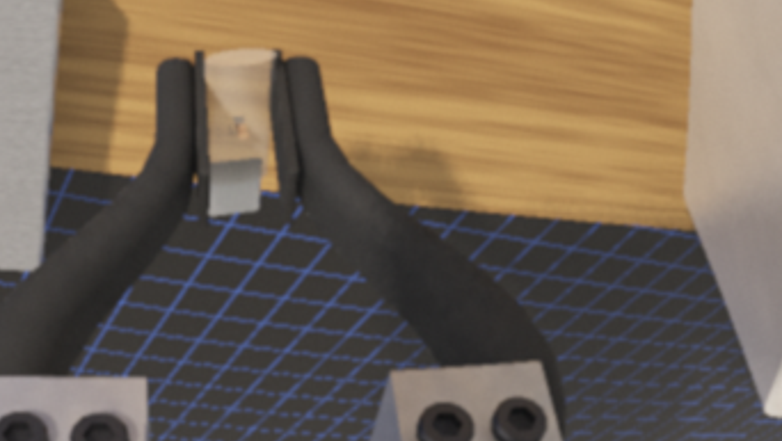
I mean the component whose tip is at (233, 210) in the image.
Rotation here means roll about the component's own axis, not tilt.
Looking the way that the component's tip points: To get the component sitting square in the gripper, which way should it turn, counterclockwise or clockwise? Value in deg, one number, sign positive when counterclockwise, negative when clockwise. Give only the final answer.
-8
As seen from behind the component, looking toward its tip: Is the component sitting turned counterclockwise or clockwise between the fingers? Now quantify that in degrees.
counterclockwise, 8 deg
